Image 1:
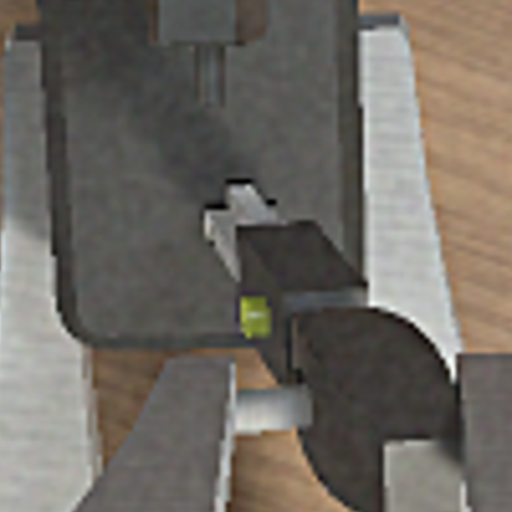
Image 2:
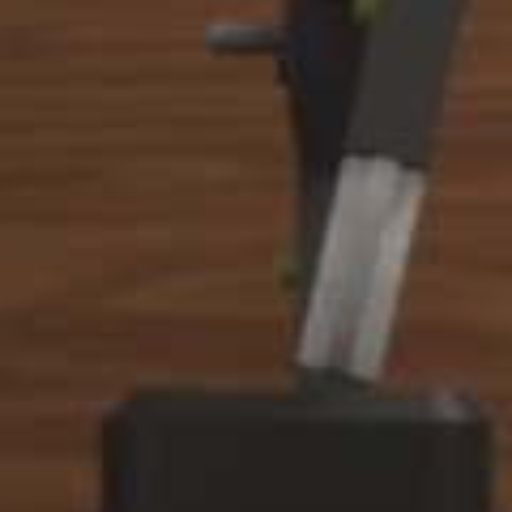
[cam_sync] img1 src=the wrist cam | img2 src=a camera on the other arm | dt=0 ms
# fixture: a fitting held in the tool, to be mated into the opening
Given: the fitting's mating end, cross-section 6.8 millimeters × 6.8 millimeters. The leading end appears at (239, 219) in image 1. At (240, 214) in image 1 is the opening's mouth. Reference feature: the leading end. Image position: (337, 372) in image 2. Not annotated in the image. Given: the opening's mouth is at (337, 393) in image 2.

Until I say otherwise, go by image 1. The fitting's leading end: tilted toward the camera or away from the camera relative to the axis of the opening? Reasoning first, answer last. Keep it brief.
Leading end at (239, 219)
50 mm back along its center line: (356, 384)
If it were straight, that would be at (215, 392)
The difference has a component of 22.2 px toward the camera
At about 12.08 px/mm, that's 22.2 / 12.08 = 1.8 mm
Its back end leans asin(1.8 / 50) = 2° that way, so its leading end points away from the camera
Final answer: Away
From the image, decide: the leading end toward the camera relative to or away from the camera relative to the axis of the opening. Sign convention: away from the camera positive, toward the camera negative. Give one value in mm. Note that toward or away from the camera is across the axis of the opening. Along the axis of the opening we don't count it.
0.0
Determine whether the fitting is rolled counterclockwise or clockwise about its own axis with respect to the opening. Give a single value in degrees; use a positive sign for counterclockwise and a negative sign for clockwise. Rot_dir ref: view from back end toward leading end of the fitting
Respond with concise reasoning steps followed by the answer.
Across its leading end, its midline runs from (205, 221) to (274, 216)
Matched to the opening, that would run from (205, 222) to (274, 215)
So it's rolled about 1° clockwise
Final answer: -1
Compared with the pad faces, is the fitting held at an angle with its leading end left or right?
Left
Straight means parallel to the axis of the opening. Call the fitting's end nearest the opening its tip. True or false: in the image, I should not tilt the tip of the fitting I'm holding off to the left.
True
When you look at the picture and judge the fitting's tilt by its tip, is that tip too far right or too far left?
The tip is too far left.
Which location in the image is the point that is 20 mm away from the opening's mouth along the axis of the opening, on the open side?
(232, 273)
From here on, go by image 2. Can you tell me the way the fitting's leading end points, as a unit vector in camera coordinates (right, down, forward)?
[-0.22, 0.97, -0.03]
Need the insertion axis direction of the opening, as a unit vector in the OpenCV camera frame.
[0.00, 1.00, -0.03]
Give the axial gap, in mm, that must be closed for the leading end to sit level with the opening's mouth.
1.8 mm
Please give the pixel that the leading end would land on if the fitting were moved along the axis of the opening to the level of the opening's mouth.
(337, 393)
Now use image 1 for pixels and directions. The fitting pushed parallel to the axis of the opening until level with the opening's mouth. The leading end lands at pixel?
(240, 214)
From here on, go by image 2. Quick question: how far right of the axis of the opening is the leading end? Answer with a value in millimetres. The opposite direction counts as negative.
0.0
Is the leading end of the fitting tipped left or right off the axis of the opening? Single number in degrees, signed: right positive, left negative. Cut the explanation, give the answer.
-13
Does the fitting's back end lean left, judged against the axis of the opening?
No
